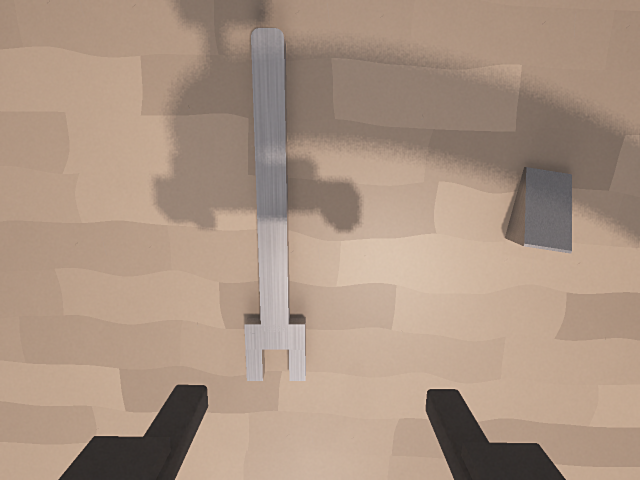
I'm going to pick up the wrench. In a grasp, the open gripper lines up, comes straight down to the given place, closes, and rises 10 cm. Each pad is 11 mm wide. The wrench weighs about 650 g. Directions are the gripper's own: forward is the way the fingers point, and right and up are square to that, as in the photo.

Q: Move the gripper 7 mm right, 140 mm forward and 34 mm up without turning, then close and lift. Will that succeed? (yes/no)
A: no

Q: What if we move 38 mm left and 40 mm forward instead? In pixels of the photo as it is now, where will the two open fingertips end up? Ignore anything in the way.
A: (156, 344) and (327, 346)

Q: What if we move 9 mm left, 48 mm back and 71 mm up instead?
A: (84, 253) and (473, 260)

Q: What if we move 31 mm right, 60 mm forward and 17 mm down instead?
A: (296, 356) and (446, 358)
